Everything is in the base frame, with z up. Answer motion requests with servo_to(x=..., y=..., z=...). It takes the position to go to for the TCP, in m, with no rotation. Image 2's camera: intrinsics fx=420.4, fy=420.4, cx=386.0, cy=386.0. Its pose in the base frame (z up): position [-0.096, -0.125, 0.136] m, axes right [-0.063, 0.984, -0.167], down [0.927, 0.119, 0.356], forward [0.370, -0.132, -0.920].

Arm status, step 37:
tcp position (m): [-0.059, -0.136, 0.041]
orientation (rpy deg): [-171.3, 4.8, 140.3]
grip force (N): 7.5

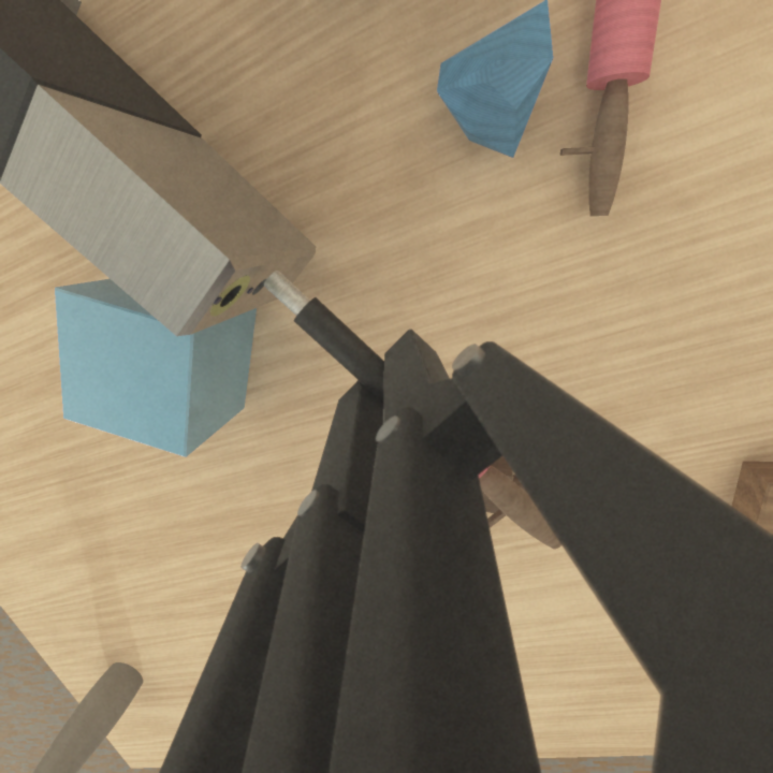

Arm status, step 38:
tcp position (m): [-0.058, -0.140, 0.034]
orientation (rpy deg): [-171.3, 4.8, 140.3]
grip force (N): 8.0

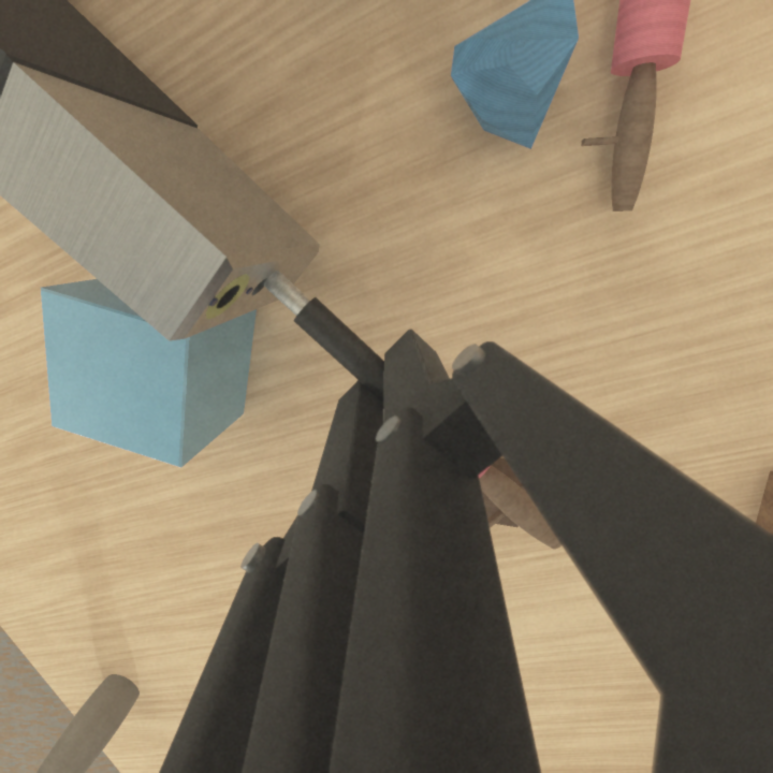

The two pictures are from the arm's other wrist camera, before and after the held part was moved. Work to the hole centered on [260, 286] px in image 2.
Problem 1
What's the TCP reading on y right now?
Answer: -0.140 m
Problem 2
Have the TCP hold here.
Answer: servo_to(x=-0.058, y=-0.140, z=0.034)
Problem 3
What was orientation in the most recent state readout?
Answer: [-171.3, 4.8, 140.3]
